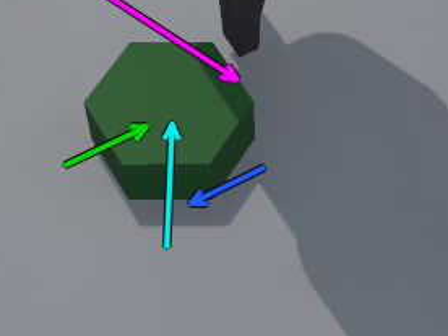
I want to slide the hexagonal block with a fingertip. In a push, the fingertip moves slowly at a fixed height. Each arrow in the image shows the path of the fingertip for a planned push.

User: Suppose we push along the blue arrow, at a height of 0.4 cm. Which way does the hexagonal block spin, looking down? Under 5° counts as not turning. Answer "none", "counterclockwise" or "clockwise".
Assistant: clockwise
